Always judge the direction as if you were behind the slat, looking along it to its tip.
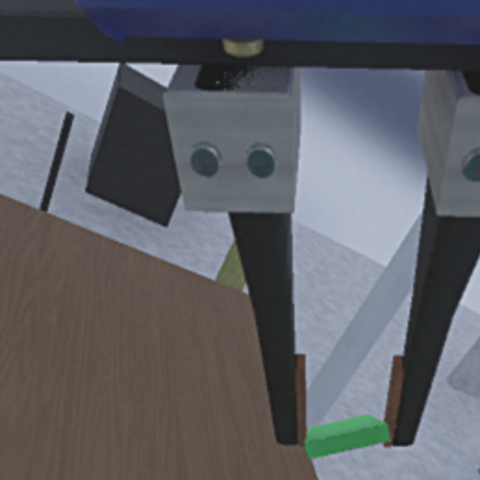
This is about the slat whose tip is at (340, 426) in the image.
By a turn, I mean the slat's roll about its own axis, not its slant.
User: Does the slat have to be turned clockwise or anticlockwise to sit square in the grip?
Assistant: Clockwise
